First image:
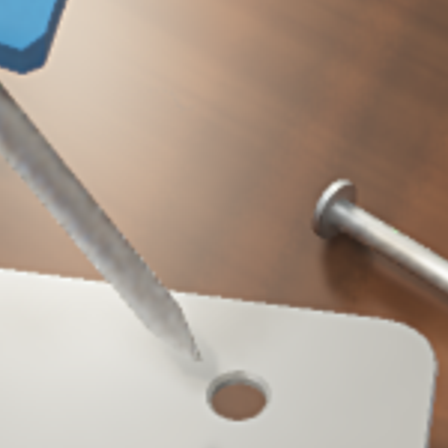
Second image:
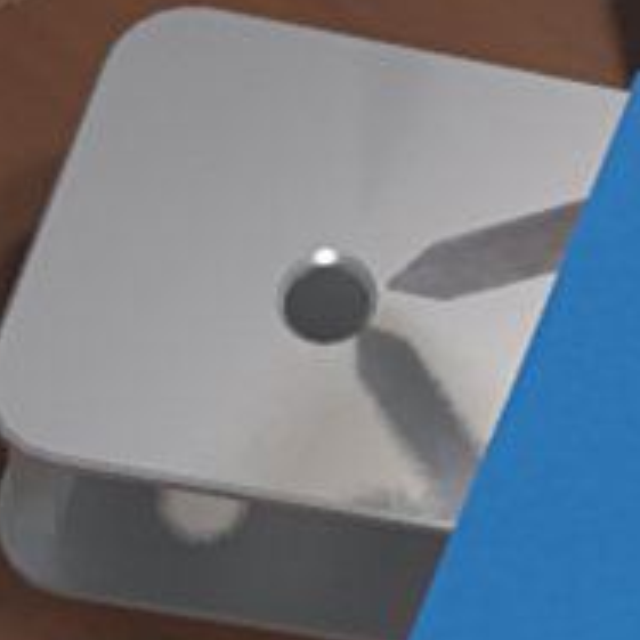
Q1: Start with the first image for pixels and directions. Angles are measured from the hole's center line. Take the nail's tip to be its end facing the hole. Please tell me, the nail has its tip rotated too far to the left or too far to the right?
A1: Too far to the right.
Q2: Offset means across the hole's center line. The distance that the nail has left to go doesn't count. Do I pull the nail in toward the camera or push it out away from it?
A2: Pull it in toward the camera, 1 mm.
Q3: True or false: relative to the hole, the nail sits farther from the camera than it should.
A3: True
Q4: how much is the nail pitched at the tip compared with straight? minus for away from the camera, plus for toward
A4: +17°
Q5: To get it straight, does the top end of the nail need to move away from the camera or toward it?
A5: Toward
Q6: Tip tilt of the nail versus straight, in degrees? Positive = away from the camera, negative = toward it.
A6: -17°
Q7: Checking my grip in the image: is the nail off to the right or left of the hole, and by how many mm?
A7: Left, 4 mm
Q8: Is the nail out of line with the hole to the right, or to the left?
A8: left
